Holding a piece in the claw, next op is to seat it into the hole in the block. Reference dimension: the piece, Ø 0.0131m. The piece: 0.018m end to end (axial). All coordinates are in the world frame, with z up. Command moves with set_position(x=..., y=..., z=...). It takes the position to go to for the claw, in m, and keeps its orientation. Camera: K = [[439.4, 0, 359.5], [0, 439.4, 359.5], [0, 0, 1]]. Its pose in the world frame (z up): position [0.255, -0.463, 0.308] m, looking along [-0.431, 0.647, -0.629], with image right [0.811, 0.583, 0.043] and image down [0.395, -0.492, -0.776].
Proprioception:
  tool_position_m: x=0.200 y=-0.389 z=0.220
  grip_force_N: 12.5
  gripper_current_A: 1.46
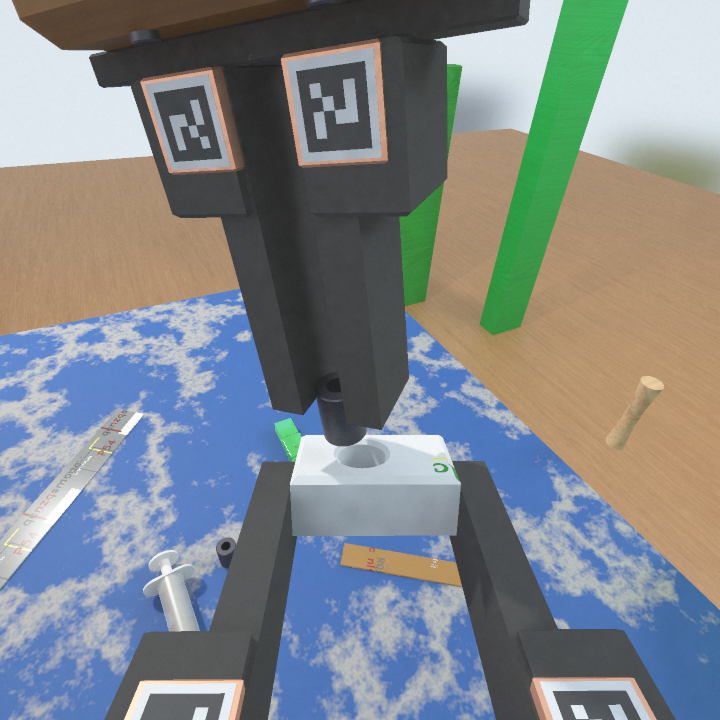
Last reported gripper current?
1.46 A

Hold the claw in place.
set_position(x=0.200, y=-0.389, z=0.220)

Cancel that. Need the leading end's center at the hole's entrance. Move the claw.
set_position(x=0.206, y=-0.389, z=0.214)
